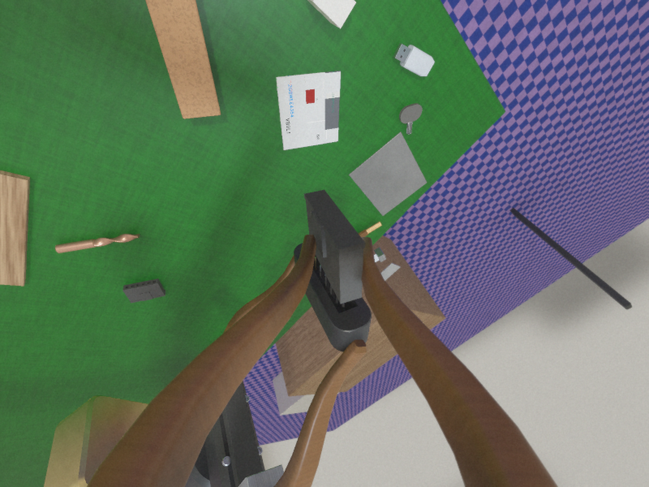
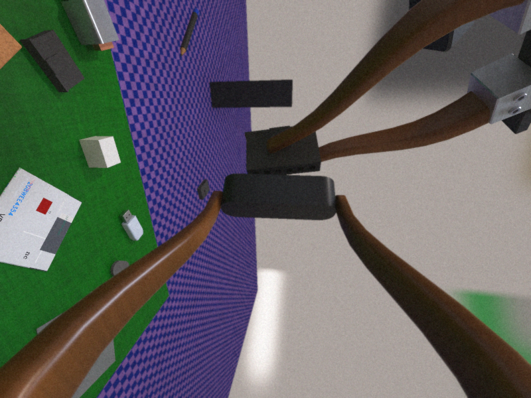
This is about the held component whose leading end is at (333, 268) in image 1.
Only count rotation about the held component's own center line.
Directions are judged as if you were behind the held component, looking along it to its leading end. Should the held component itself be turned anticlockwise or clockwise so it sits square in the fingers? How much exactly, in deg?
22 deg clockwise
